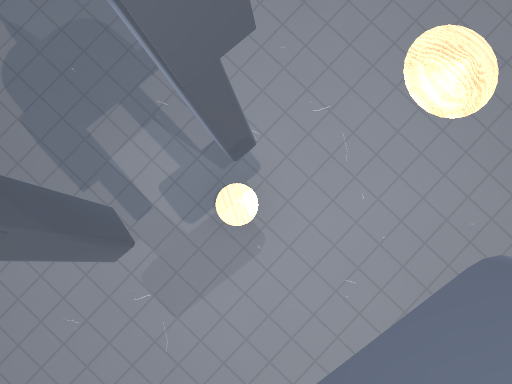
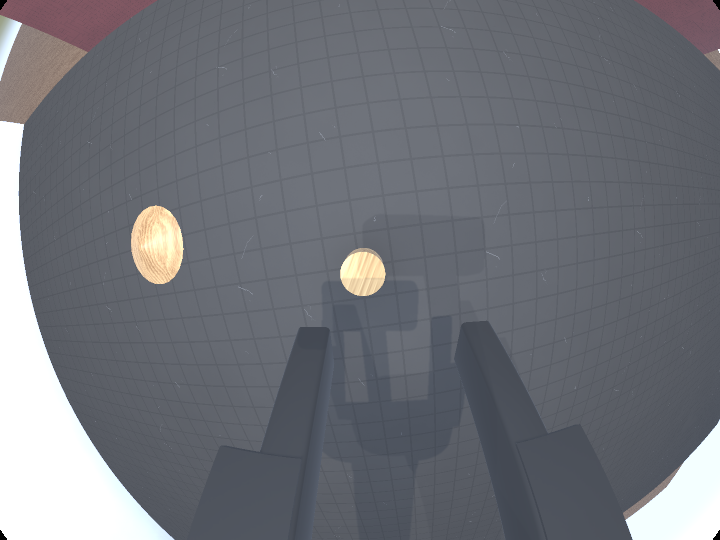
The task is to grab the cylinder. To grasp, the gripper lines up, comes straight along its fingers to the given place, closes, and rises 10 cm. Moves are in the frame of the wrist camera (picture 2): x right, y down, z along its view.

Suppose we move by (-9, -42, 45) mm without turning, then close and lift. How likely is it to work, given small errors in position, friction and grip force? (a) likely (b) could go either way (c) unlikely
a

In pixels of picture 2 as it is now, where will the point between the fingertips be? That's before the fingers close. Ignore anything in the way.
(370, 251)

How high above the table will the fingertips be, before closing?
5 mm

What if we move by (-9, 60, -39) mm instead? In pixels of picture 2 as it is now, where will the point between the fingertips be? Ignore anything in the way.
(376, 514)

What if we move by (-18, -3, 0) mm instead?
(354, 337)

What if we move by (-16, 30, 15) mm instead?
(358, 393)

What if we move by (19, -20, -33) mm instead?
(470, 307)

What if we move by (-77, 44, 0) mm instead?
(235, 420)

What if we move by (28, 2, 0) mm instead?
(457, 344)
